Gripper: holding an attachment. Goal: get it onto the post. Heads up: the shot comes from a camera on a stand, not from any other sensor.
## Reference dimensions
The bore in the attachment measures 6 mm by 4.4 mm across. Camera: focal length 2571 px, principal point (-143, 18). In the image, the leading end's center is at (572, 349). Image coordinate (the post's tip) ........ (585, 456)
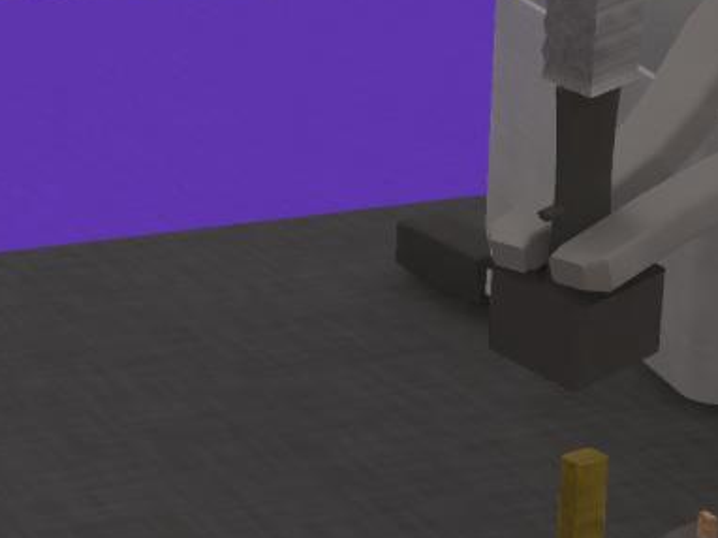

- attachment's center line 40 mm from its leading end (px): (590, 71)
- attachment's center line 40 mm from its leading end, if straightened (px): (589, 52)
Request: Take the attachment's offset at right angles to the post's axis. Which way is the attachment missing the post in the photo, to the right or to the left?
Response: It's missing it to the left.
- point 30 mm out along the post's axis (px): (597, 240)
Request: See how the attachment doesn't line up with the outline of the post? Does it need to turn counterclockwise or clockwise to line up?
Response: clockwise
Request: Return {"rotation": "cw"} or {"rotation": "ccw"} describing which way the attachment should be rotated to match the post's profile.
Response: {"rotation": "cw"}
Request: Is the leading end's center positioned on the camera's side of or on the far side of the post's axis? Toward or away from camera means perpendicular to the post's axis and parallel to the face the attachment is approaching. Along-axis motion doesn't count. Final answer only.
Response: camera's side
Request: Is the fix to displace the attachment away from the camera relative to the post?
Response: Yes
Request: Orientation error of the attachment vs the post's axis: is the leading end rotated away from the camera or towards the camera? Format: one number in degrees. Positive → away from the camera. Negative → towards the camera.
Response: 10.1
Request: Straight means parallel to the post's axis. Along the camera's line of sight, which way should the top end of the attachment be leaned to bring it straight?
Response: Away from the camera
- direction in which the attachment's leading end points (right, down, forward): [0.06, 0.92, 0.40]
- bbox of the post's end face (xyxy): [558, 447, 611, 465]
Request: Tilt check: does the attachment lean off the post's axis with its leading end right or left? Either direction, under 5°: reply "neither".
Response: neither
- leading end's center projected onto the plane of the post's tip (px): (566, 461)
